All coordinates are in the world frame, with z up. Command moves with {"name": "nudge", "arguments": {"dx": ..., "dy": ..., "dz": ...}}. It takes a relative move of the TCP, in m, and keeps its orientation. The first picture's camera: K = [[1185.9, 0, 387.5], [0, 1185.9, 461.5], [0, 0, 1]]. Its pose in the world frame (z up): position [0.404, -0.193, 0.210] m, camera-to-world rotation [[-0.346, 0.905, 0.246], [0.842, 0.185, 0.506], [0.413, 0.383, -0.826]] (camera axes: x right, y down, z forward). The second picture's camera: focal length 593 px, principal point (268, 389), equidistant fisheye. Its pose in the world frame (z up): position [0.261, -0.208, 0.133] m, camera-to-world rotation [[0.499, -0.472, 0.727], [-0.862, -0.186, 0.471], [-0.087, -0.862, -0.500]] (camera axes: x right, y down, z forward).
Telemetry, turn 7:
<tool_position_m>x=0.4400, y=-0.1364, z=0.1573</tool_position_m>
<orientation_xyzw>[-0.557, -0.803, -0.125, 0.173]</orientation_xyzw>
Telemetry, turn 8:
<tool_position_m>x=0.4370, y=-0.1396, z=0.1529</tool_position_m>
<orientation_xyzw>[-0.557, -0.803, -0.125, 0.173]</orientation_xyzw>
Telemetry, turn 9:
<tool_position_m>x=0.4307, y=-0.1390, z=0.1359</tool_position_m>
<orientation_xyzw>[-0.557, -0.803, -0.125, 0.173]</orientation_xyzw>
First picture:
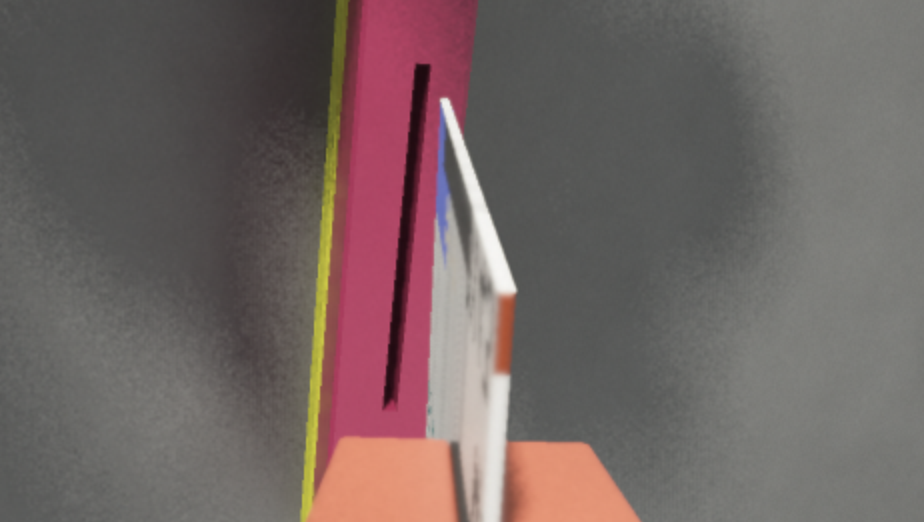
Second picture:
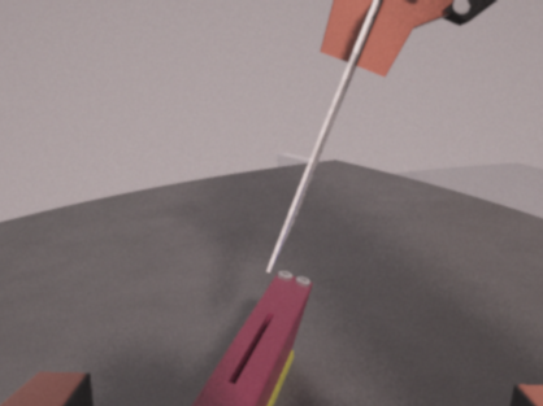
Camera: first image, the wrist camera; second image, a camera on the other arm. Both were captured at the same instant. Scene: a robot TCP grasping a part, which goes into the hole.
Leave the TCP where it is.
{"name": "nudge", "arguments": {"dx": 0.0000, "dy": 0.0000, "dz": 0.0000}}
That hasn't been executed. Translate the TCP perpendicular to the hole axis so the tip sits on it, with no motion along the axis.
{"name": "nudge", "arguments": {"dx": -0.0003, "dy": -0.0001, "dz": 0.0000}}
